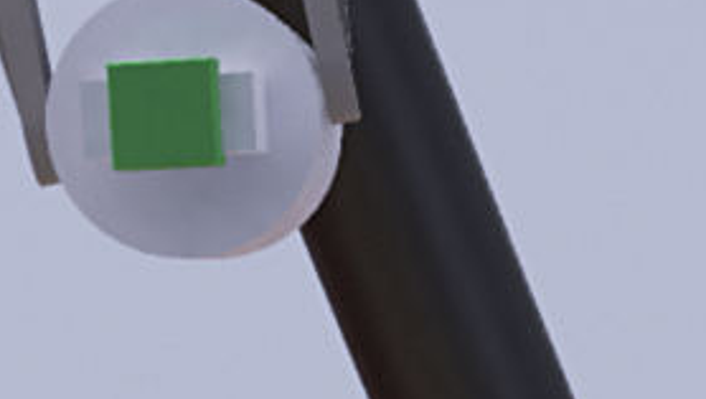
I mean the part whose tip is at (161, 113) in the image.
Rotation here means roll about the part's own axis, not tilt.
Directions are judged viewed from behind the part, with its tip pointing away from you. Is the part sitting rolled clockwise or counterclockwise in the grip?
Counterclockwise
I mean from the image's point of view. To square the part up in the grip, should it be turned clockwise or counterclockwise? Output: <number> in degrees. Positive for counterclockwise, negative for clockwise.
9
